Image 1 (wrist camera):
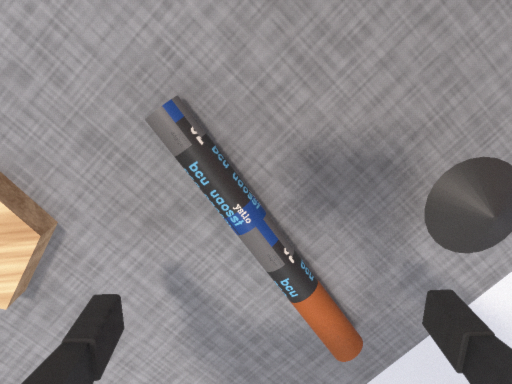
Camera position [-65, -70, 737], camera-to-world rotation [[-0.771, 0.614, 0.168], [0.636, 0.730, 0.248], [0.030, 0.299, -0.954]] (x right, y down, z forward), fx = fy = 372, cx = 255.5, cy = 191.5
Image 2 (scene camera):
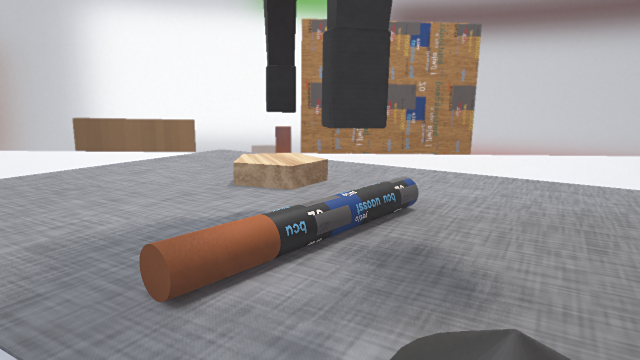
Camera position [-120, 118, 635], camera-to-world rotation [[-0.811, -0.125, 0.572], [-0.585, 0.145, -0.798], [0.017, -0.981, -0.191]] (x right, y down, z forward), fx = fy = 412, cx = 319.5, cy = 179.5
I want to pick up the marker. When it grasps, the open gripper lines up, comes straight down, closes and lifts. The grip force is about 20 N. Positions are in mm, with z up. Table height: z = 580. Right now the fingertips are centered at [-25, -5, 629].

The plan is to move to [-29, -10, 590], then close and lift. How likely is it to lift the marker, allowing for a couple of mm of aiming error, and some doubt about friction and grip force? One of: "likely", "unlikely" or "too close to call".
too close to call

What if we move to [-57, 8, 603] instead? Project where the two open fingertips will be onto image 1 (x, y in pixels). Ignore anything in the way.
[225, 249] and [480, 247]

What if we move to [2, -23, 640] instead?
[6, 346] and [339, 340]
